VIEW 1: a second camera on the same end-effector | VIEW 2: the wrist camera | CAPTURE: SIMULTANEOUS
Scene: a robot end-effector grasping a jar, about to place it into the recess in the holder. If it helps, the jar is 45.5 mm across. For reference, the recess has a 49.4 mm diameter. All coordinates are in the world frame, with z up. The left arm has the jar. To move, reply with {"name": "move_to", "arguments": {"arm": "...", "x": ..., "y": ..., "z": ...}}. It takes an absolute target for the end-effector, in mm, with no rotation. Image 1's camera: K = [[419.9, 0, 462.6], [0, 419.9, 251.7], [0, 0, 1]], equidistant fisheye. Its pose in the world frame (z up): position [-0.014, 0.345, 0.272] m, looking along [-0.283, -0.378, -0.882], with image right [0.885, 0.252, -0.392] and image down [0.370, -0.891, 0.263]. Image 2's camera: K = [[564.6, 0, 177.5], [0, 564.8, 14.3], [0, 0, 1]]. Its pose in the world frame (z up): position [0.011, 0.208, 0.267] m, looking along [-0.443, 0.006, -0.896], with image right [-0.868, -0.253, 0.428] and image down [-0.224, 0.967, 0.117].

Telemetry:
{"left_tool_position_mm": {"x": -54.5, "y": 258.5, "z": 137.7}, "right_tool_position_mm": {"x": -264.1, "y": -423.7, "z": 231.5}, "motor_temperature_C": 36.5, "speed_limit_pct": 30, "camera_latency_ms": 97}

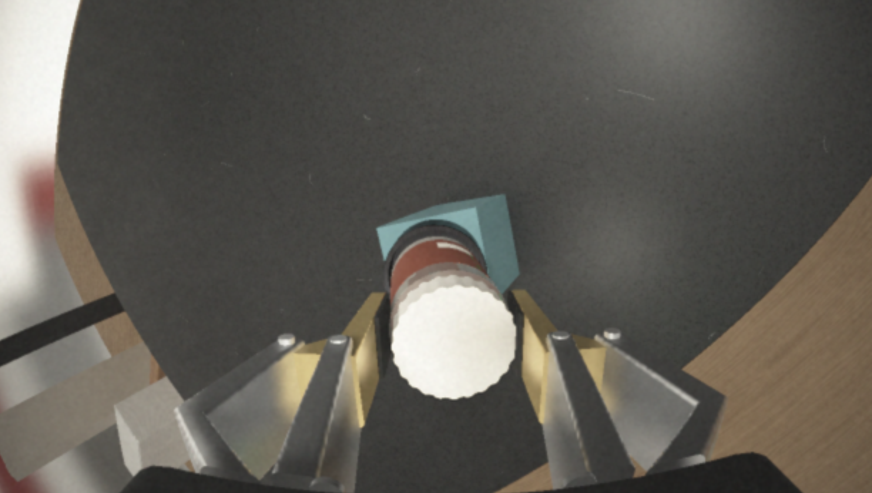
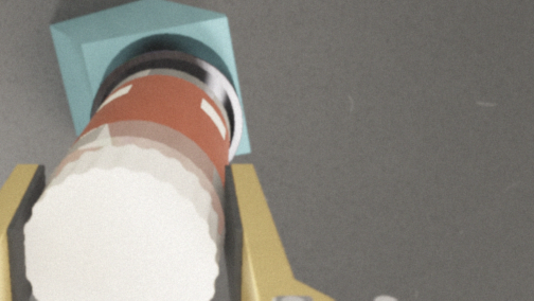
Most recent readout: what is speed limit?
30%
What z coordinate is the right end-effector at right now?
231.5
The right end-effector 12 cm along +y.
{"name": "move_to", "arguments": {"arm": "right", "x": -264.1, "y": -303.7, "z": 231.5}}
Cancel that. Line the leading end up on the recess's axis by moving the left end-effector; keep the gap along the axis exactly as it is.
{"name": "move_to", "arguments": {"arm": "left", "x": -55.1, "y": 258.3, "z": 138.0}}
